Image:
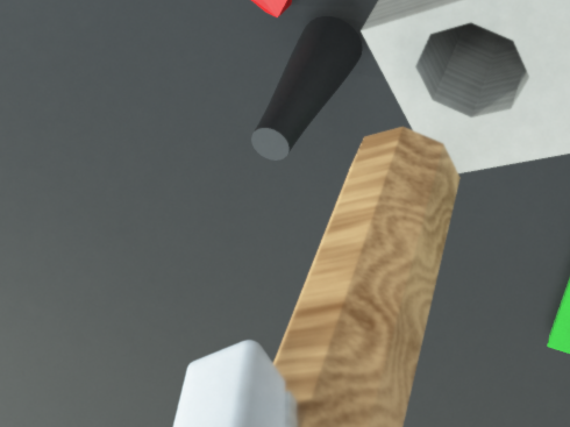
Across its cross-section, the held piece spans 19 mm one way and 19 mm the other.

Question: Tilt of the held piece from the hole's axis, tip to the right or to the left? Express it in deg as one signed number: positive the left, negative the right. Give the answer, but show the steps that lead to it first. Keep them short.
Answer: Tip at (404, 172)
50 mm back along its center line: (340, 376)
If it were straight, that would be at (315, 382)
The difference has a component of 21.2 px to the right
At about 6.95 px/mm, that's 21.2 / 6.95 = 3.1 mm
Its tail end leans asin(3.1 / 50) = 4° that way, so its tip points to the left
Answer: 4

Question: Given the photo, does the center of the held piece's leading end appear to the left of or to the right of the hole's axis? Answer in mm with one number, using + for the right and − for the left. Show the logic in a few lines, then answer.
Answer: Tip at (404, 172), hole at (471, 71)
Gap along the axis ≈ 32.4 mm
Pushed straight in, it lands at (444, 77)
Its miss has a component of 22.6 px to the left
Scale that way ≈ 4.83 px/mm
Offset = 22.6 / 4.83 = 4.7 mm
Answer: -4.7

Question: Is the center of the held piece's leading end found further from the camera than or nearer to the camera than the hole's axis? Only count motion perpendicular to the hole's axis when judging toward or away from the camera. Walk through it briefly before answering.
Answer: Tip at (404, 172), hole at (471, 71)
Gap along the axis ≈ 32.4 mm
Pushed straight in, it lands at (444, 77)
Its miss has a component of 14.5 px further from the camera
Scale that way ≈ 3.9 px/mm
Offset = 14.5 / 3.9 = 3.7 mm
Answer: further

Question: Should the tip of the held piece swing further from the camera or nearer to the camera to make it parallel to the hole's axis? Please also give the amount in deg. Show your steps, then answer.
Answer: Tip at (404, 172)
50 mm back along its center line: (340, 376)
If it were straight, that would be at (315, 382)
The difference has a component of 14.9 px nearer to the camera
At about 3.9 px/mm, that's 14.9 / 3.9 = 3.8 mm
Its tail end leans asin(3.8 / 50) = 4° that way, so its tip points further from the camera
Answer: 4° nearer
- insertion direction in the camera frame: [0.38, -0.59, 0.71]
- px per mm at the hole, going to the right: 4.9
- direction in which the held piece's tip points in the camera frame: [0.31, -0.56, 0.77]
